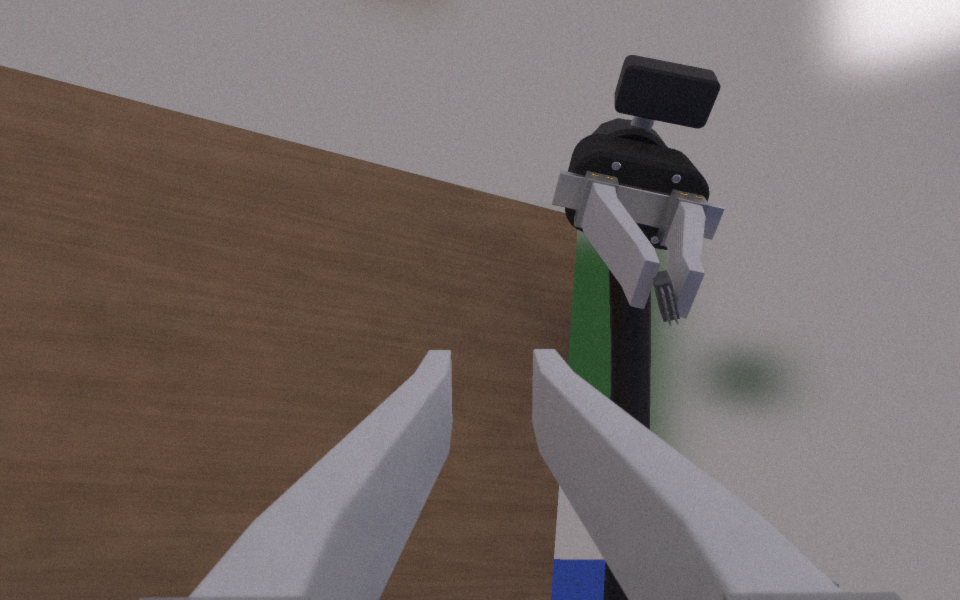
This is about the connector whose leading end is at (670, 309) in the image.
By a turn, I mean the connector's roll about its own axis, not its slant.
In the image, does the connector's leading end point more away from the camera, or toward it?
toward
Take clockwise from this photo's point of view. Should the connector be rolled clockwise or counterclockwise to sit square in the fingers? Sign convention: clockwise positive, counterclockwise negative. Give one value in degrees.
+29
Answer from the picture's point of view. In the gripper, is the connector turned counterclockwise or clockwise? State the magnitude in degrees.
counterclockwise, 29°
